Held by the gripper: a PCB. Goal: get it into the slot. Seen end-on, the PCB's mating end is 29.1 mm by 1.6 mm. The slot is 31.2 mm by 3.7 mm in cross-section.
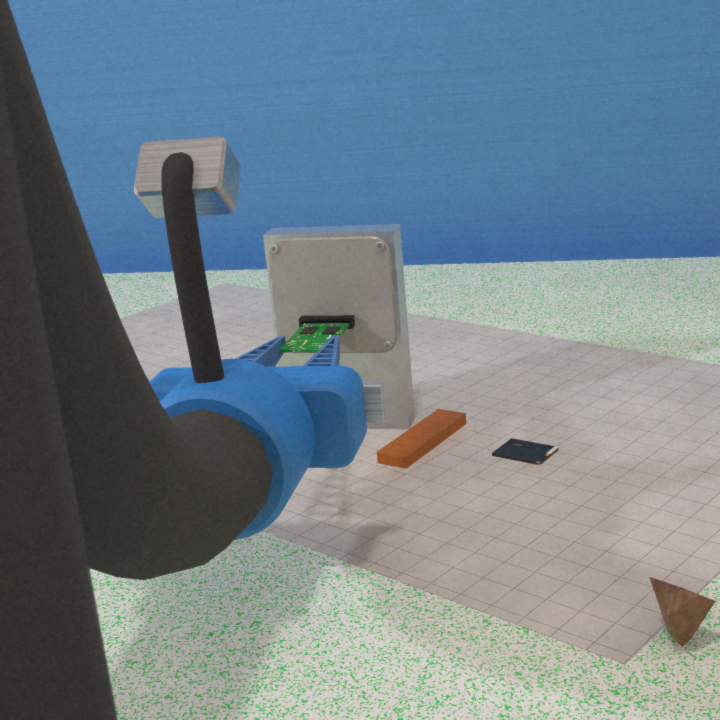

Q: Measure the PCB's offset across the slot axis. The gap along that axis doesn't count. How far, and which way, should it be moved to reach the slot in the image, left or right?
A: 1 mm left
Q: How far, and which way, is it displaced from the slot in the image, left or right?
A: 1 mm right
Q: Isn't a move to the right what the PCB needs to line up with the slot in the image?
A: No
